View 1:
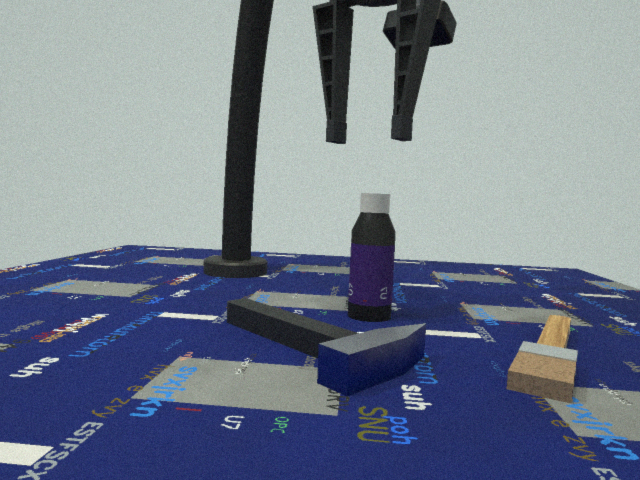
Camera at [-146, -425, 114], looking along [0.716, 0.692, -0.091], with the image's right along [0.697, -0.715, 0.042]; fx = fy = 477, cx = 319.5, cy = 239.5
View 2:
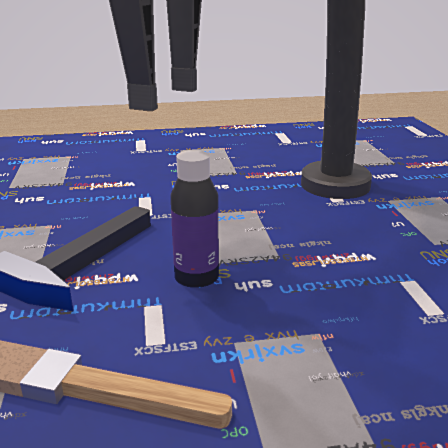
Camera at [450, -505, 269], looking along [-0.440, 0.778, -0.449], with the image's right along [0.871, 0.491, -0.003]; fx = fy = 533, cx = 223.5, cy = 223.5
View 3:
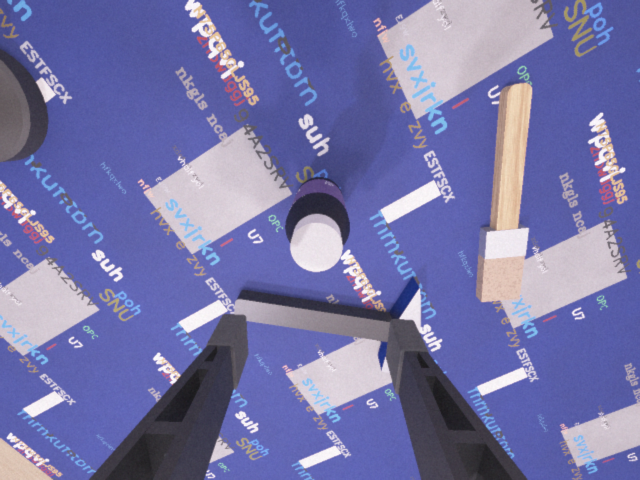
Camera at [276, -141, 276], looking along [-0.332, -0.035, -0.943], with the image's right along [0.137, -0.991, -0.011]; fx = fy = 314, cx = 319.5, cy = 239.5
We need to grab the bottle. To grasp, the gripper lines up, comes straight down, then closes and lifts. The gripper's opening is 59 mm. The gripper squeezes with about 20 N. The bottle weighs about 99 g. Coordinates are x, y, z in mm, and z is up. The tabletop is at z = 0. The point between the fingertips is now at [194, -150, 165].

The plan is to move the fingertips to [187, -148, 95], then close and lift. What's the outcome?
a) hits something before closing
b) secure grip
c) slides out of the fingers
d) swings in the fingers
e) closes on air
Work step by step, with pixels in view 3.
Open fingertips: [269, 276] and [361, 279]
Their height above the table: 95 mm
Way in: clear.
Between the pads: nothing. They close 6 mm to the side of it.
Answer: e

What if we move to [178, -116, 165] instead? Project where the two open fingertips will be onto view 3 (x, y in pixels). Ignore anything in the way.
[167, 356] and [303, 360]

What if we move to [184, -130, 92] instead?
[242, 273] and [333, 276]

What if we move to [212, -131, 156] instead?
[211, 281] and [348, 285]

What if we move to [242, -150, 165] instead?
[255, 227] and [414, 232]
